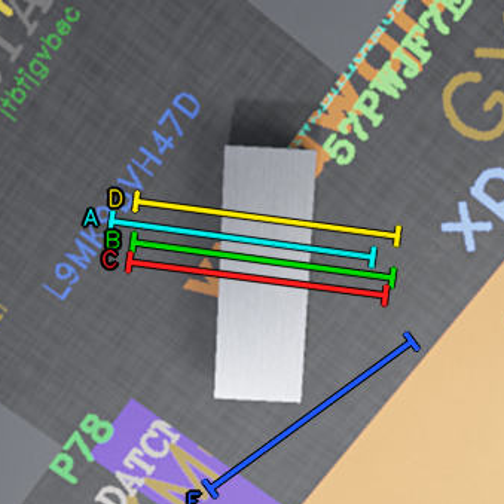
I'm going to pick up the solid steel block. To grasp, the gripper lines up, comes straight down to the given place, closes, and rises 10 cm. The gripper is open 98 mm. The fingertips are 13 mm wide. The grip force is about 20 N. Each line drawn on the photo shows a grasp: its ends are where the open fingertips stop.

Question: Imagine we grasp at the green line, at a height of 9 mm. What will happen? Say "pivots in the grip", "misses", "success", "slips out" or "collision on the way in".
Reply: success
